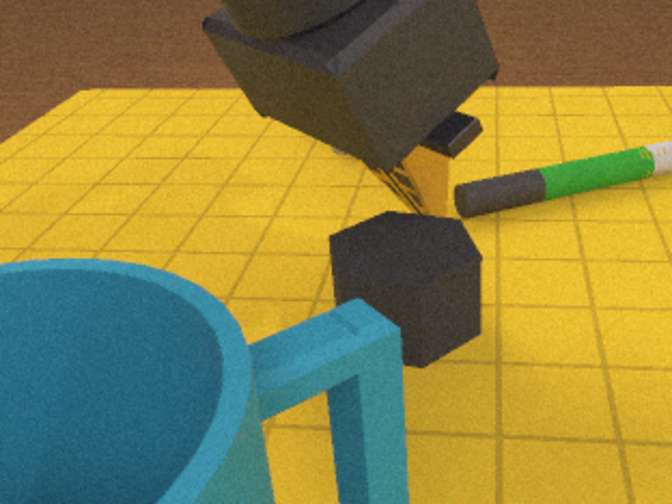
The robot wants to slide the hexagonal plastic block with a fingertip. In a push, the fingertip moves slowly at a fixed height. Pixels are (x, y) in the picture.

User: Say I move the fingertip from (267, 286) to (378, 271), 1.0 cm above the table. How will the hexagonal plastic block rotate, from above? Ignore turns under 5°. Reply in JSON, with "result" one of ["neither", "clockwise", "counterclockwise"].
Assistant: {"result": "clockwise"}
